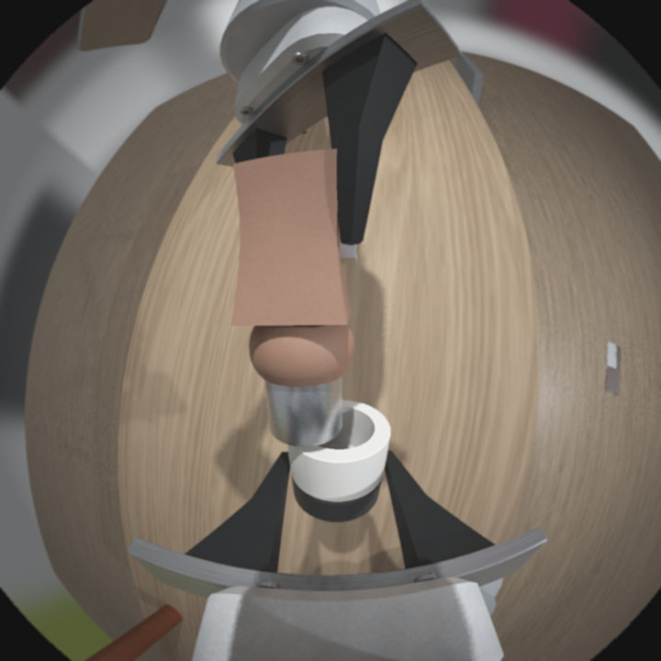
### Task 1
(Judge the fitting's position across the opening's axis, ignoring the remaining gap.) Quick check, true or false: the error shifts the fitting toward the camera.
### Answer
True
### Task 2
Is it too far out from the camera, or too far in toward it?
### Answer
Too far in toward the camera, 5 mm.
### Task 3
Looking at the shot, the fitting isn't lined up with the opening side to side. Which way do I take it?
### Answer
Right
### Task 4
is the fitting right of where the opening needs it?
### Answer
no
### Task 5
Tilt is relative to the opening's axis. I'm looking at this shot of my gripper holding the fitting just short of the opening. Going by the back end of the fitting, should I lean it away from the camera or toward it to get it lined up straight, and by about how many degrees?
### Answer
Toward the camera, 8°
